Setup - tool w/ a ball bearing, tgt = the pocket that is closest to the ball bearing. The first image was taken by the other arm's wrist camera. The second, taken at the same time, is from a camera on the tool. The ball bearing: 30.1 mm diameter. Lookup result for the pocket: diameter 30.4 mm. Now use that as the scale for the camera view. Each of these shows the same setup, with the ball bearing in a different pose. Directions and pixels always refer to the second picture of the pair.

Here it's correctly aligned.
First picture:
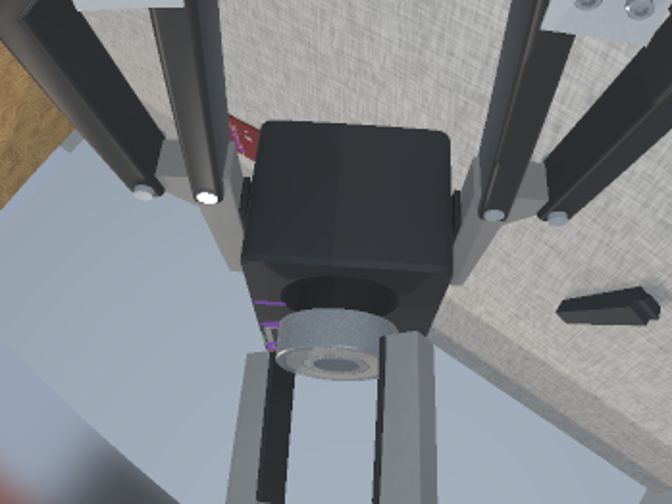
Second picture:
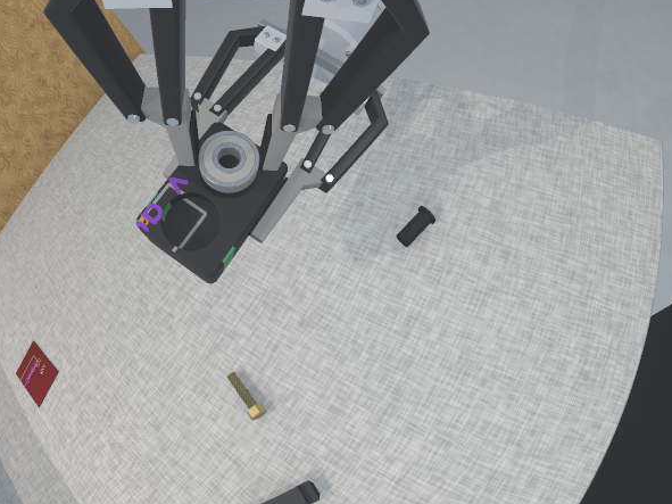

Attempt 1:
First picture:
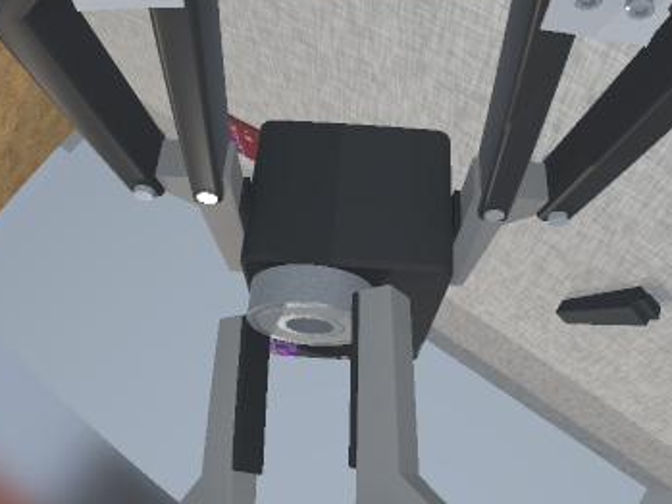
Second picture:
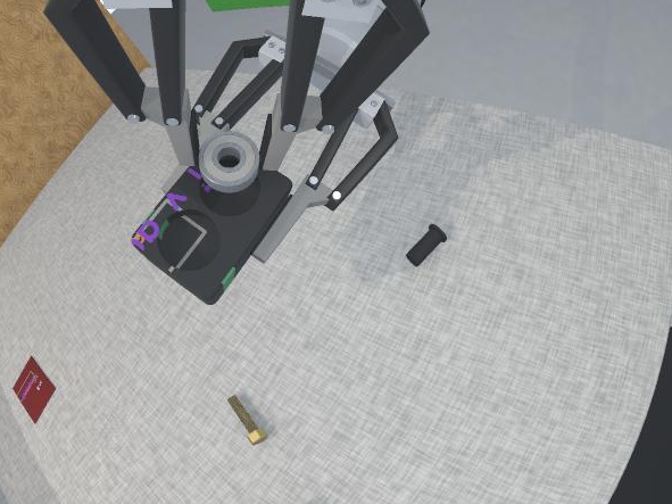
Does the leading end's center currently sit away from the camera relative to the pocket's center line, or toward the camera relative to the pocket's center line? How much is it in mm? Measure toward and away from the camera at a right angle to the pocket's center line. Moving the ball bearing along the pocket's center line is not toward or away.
11.2 mm away

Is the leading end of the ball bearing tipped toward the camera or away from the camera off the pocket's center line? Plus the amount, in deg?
0°
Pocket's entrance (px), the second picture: [229, 186]
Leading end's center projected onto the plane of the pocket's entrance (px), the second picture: [229, 166]
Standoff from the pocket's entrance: 1.4 mm

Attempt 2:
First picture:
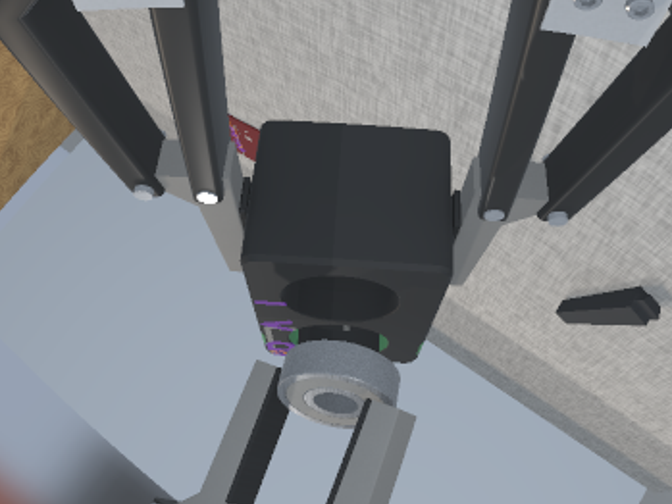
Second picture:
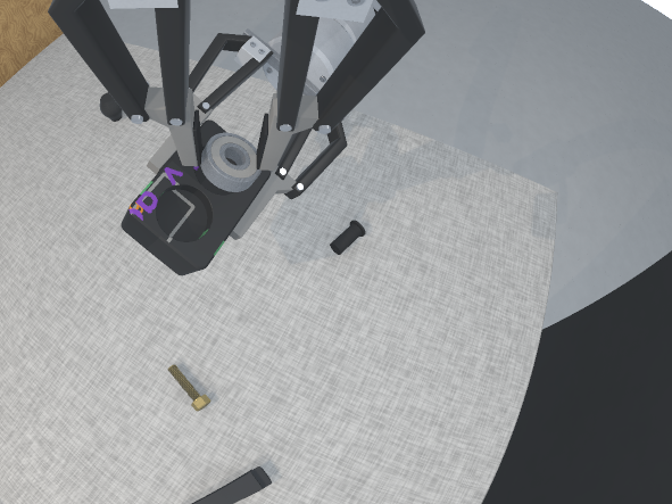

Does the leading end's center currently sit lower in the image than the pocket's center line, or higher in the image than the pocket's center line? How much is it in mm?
5.9 mm lower

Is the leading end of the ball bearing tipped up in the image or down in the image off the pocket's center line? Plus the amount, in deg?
15° down
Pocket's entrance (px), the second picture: [220, 168]
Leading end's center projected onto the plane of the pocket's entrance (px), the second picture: [216, 177]
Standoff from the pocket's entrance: 17.1 mm

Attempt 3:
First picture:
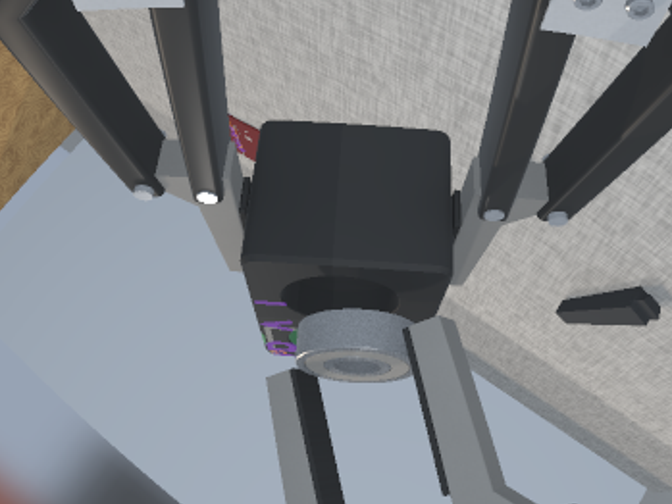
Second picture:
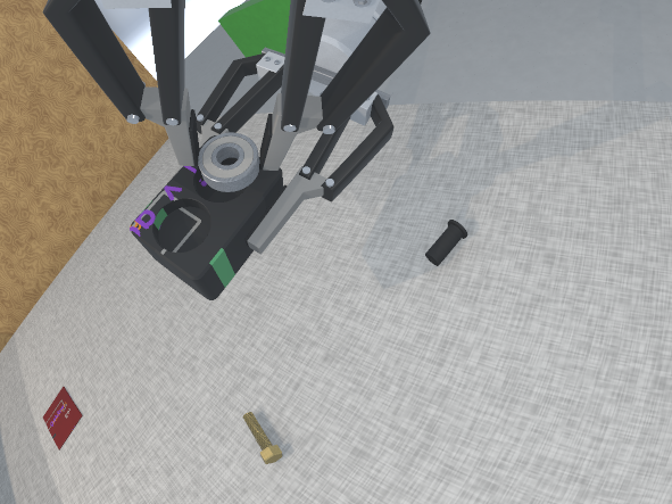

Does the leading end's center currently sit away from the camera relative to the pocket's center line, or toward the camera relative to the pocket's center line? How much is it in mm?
1.7 mm toward

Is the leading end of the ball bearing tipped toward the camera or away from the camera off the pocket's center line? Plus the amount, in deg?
0°
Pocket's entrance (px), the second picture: [221, 177]
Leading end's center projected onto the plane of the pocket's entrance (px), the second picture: [233, 176]
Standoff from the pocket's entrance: 9.2 mm
